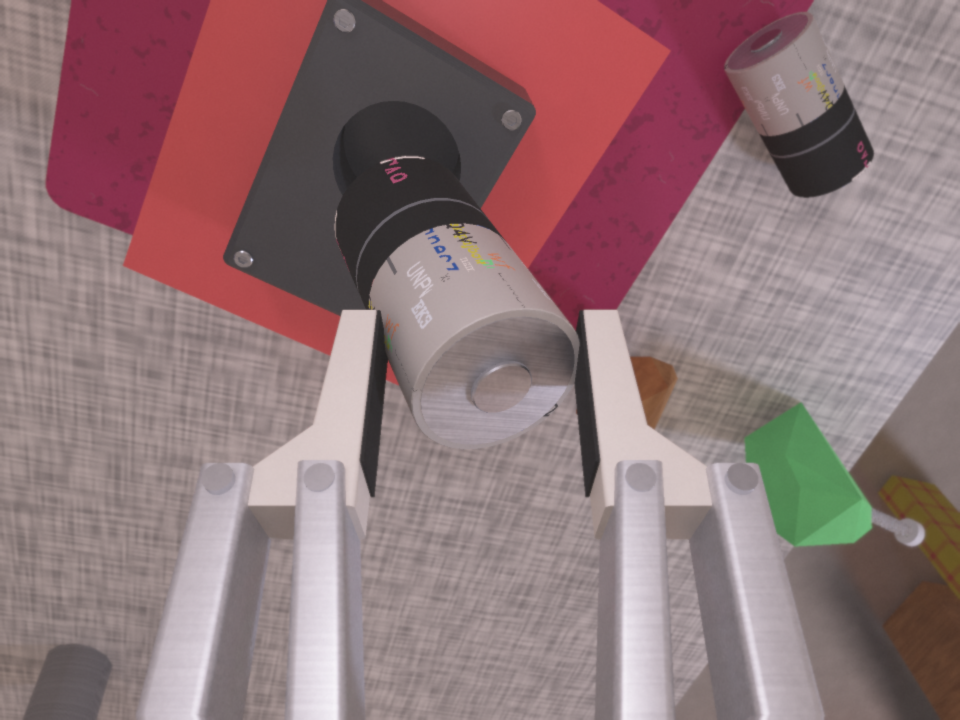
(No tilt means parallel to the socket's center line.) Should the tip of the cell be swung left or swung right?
It should be swung right.

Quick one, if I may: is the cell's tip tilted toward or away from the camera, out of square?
Toward

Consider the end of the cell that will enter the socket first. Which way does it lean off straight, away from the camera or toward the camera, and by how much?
Toward the camera, 5°

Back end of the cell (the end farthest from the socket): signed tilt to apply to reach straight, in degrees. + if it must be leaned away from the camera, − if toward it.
-5°

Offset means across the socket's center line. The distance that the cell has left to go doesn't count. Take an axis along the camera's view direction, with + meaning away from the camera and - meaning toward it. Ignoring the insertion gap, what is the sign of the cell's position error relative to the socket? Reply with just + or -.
+

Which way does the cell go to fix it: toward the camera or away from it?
Toward the camera, 5.5 mm.

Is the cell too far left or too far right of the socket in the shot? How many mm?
Right, 3.5 mm
